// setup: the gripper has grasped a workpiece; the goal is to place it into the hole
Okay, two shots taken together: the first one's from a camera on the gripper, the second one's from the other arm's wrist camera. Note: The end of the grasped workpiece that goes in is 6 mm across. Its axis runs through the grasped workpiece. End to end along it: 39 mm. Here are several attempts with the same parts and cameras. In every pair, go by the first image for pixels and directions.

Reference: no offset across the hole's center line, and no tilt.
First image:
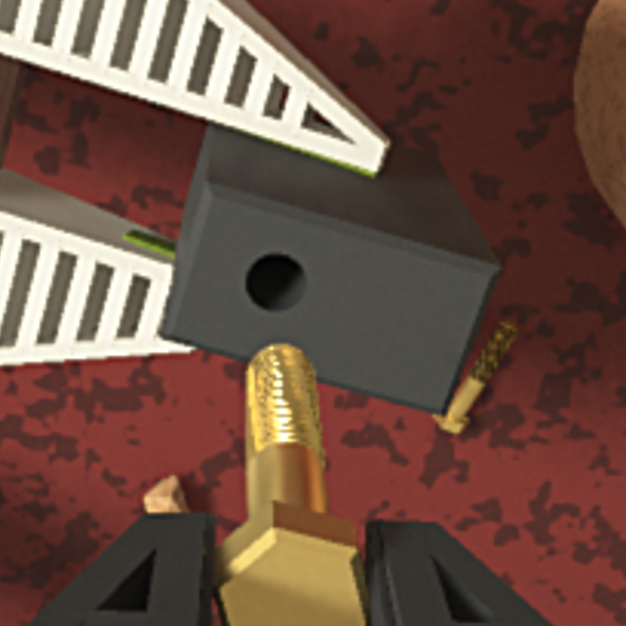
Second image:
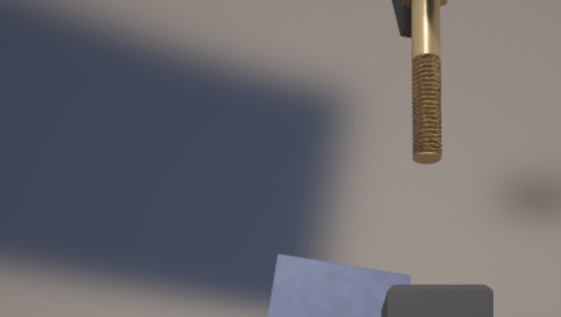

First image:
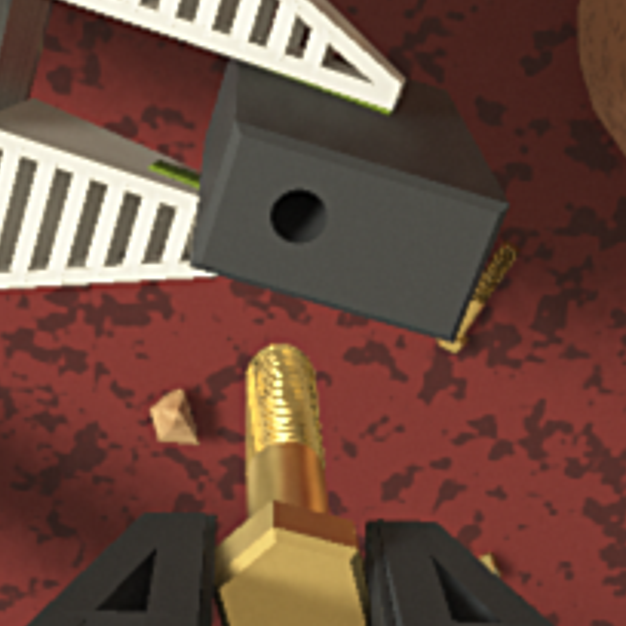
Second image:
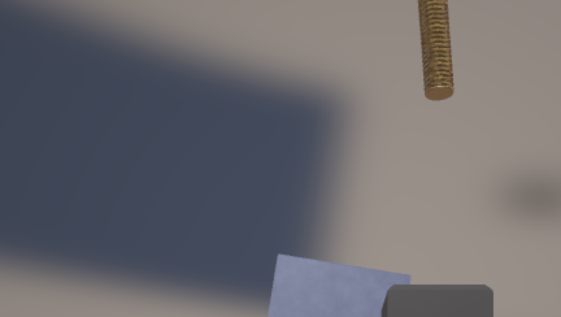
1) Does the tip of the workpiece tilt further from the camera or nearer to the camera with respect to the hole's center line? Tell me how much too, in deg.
Further, 4 deg
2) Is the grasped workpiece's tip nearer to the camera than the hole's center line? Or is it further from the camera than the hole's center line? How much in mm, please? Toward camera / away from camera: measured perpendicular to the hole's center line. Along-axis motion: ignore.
Further, 1.3 mm
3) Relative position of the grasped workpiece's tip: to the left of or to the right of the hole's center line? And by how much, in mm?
Left, 2.9 mm
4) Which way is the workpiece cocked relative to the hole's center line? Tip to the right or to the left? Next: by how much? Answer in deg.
0 deg
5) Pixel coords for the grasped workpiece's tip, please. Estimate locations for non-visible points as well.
(280, 374)
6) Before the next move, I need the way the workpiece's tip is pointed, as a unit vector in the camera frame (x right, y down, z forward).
[-0.03, -0.32, 0.95]

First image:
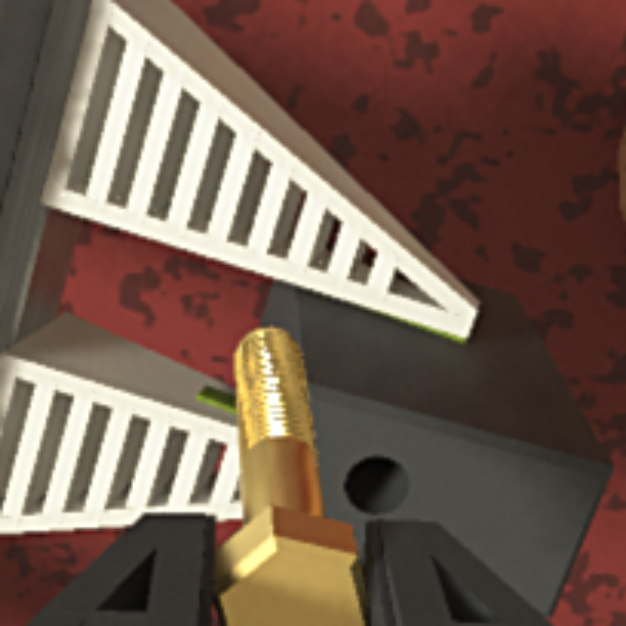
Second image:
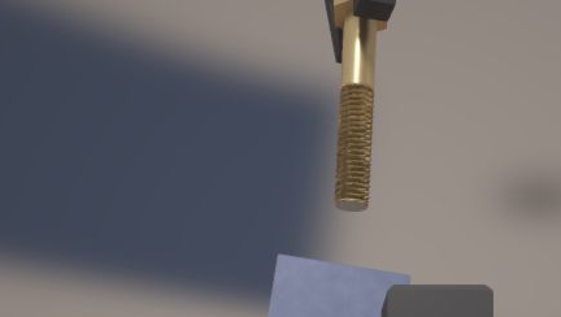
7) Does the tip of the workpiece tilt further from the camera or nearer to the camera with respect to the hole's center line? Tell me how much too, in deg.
Nearer, 3 deg
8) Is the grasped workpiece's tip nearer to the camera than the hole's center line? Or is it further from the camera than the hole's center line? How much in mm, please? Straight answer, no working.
Nearer, 19.9 mm
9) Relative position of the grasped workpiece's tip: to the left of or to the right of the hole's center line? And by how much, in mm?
Left, 8.6 mm
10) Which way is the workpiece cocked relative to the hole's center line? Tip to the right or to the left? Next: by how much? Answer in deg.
Left, 1 deg
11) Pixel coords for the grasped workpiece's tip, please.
(268, 357)
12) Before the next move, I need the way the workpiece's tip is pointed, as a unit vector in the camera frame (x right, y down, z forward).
[-0.06, -0.37, 0.93]

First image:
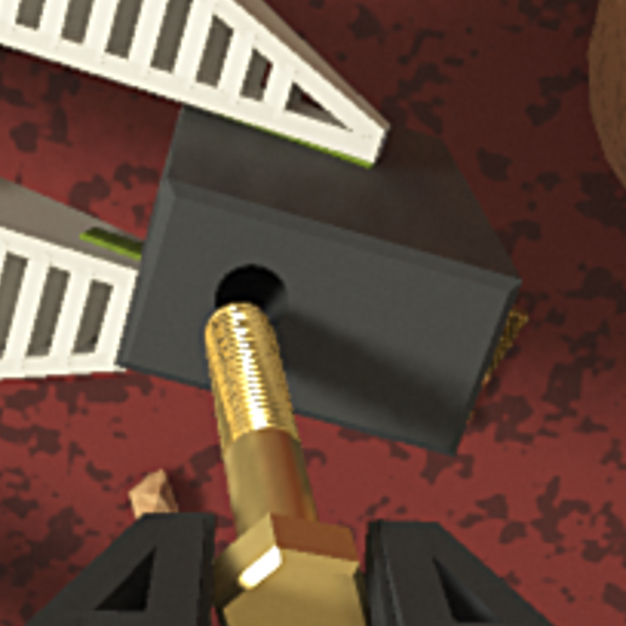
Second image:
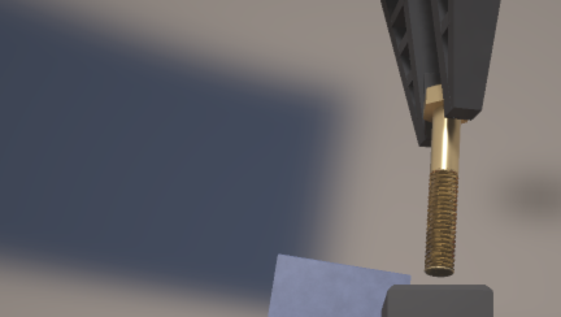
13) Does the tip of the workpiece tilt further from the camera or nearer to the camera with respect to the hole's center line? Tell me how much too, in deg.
Nearer, 6 deg
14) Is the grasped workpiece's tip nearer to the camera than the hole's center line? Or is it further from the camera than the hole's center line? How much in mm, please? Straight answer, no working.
Further, 1.8 mm
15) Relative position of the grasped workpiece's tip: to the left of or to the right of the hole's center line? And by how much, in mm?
Left, 1.1 mm
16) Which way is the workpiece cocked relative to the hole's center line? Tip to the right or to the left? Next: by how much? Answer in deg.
Left, 6 deg
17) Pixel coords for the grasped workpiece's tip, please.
(238, 332)
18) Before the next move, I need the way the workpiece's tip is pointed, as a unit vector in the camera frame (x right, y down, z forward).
[-0.13, -0.44, 0.89]

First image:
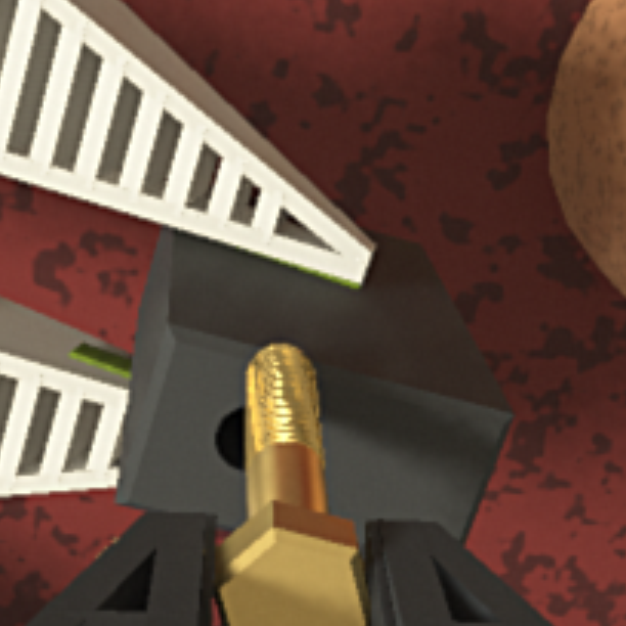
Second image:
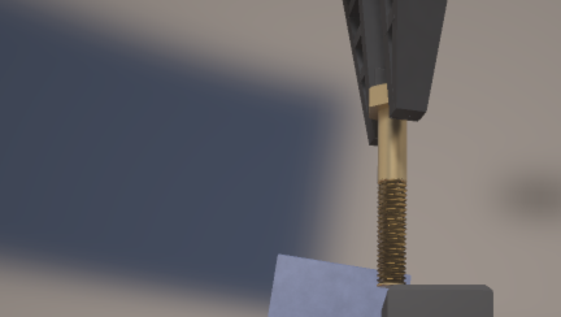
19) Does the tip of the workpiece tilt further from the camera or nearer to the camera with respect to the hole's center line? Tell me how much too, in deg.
0 deg
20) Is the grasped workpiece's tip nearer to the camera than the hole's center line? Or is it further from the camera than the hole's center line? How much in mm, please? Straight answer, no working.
Nearer, 6.3 mm
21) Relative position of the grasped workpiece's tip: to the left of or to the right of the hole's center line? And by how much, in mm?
Right, 3.3 mm
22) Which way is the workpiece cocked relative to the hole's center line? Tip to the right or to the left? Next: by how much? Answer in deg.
Right, 2 deg
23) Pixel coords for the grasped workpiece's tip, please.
(280, 374)
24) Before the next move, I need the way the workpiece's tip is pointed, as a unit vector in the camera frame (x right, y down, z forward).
[-0.03, -0.32, 0.95]

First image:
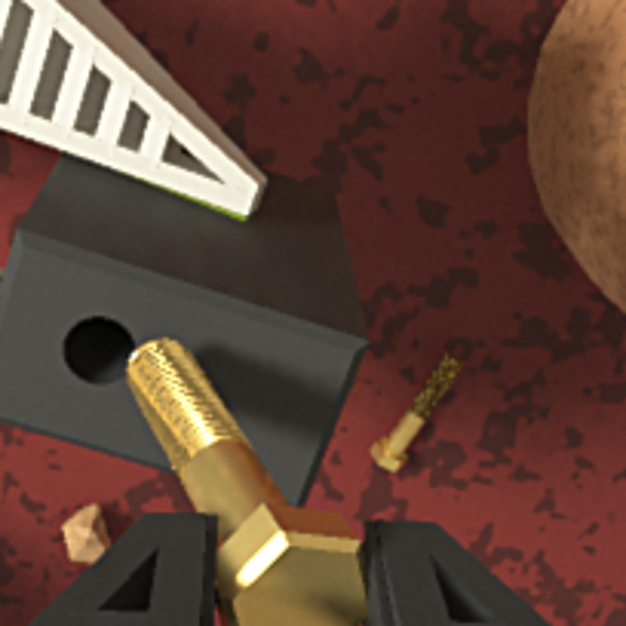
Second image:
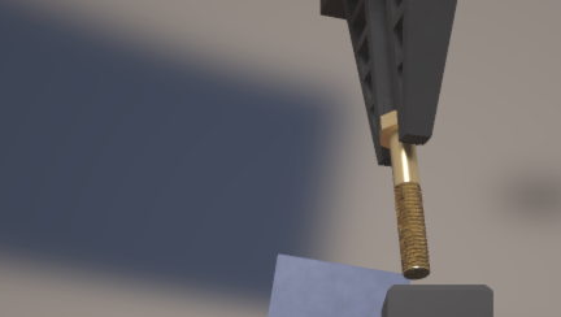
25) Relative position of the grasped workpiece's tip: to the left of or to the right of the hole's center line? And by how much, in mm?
Right, 5.5 mm
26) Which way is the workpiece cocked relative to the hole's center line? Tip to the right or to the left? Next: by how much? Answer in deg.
Left, 17 deg
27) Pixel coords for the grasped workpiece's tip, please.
(159, 369)
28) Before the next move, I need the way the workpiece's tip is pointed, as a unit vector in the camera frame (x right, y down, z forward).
[-0.32, -0.33, 0.89]
